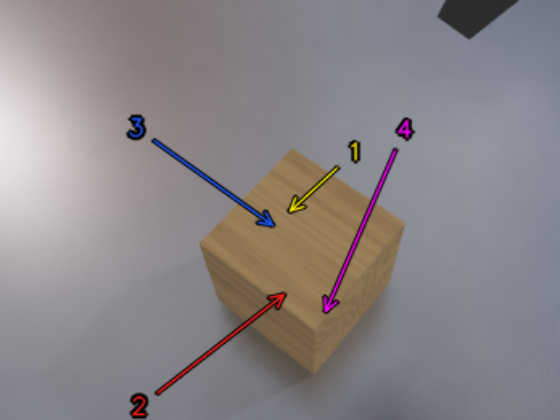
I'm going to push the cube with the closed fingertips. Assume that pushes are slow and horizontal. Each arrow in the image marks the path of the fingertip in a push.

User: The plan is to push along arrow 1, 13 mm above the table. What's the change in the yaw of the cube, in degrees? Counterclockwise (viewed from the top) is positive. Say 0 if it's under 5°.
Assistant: 9
